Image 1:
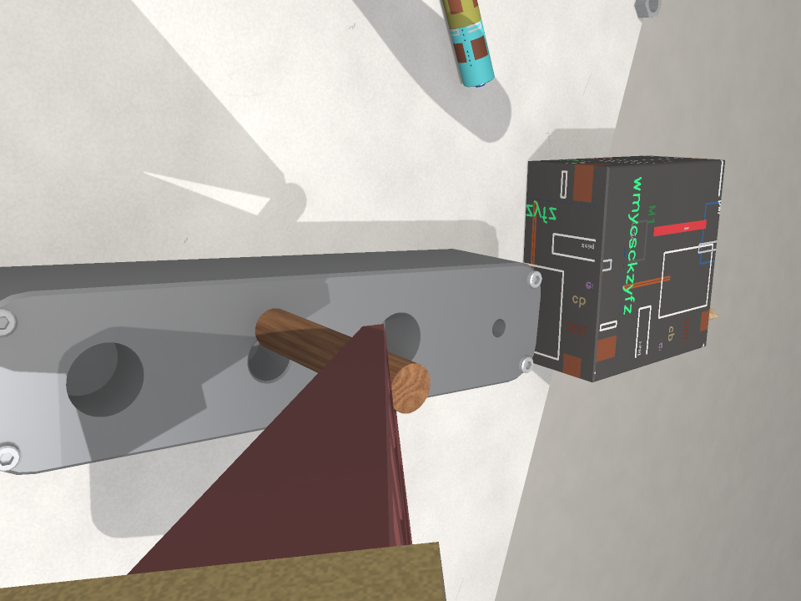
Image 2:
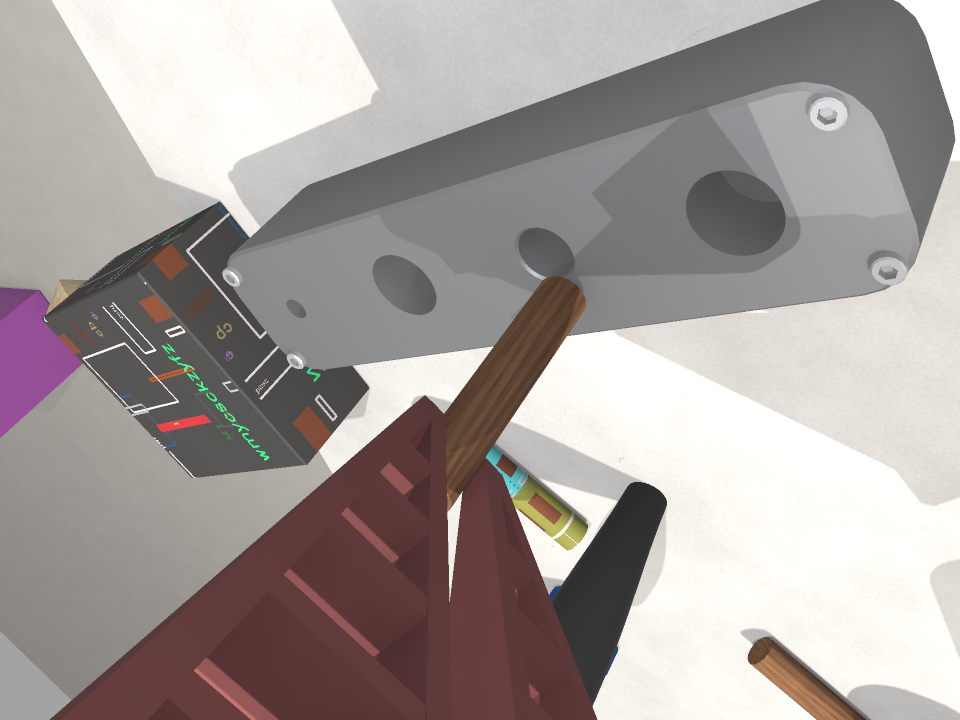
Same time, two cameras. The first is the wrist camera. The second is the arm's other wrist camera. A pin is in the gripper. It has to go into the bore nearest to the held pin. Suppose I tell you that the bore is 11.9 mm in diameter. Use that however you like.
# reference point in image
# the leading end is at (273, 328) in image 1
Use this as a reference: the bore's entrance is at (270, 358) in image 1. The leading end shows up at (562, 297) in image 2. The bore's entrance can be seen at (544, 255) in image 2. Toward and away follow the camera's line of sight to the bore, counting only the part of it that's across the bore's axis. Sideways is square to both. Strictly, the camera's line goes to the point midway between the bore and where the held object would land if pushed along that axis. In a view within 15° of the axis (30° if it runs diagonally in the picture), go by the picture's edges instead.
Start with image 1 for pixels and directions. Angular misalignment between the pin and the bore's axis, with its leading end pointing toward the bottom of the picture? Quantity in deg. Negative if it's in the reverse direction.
0
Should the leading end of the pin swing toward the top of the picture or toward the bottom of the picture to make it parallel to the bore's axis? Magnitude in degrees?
0 degrees
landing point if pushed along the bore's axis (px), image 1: (267, 326)
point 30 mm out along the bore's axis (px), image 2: (470, 355)
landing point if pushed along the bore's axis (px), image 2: (568, 288)
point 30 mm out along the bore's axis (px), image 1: (338, 391)
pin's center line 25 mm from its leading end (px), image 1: (331, 353)
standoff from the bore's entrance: 2.8 mm
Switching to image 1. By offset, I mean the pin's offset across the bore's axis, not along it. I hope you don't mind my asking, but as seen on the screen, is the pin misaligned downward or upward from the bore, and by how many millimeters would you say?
Upward, 6.9 mm
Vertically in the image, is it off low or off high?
High
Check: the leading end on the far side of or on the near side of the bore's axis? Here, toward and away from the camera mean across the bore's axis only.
near side
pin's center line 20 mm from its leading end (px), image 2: (515, 363)
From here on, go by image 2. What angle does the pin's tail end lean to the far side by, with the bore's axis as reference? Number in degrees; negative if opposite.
0
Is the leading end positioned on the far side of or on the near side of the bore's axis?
far side
